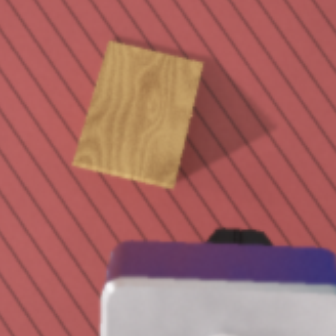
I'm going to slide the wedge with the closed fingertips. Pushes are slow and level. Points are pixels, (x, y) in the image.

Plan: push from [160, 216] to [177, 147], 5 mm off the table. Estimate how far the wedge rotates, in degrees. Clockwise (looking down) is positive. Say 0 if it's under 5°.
-23
